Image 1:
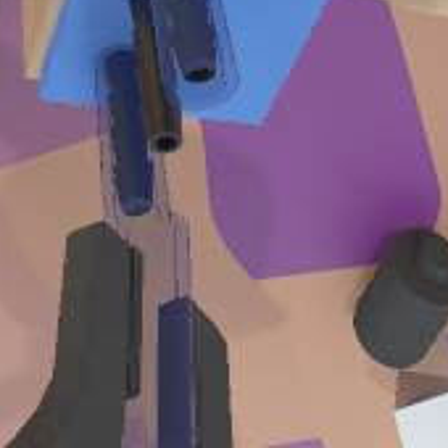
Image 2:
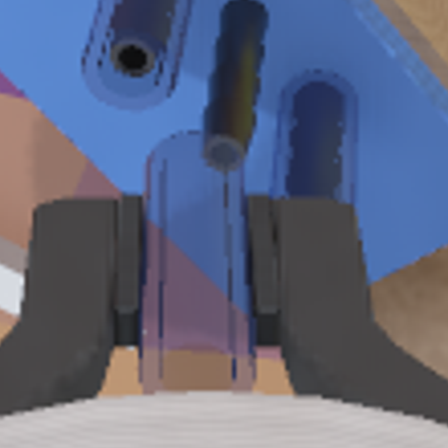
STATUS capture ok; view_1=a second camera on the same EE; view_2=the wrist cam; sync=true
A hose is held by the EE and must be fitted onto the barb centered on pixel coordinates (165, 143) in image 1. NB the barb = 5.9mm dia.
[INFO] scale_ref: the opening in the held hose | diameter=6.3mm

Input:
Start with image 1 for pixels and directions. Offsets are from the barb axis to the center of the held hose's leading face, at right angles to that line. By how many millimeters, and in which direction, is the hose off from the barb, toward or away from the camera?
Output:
4.2 mm away from the camera

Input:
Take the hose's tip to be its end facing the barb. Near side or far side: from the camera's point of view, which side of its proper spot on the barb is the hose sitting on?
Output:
Far side

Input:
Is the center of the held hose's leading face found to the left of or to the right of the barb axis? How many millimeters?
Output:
left, 3.1 mm

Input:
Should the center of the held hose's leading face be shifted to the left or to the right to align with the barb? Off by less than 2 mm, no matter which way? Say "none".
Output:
right

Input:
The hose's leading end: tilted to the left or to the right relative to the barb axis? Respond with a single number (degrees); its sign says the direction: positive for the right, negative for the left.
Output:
6

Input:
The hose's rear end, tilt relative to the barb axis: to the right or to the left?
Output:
left

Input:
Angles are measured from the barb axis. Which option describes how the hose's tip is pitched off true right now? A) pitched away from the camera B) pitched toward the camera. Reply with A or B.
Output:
A
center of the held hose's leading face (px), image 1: (152, 228)
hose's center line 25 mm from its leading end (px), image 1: (149, 433)
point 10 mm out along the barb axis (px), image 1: (174, 209)
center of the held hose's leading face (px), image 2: (194, 171)
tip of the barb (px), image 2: (224, 154)
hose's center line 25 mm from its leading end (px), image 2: (196, 338)
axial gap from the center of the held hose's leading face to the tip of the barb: 9.5 mm
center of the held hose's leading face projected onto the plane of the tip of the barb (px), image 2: (203, 115)
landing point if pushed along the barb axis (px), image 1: (145, 165)

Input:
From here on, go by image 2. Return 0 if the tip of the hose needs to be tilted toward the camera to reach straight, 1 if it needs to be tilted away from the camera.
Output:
0

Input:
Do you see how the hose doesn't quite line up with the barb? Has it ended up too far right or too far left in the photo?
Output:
It's ended up too far left.

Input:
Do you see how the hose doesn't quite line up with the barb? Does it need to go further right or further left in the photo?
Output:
It needs to go further right.
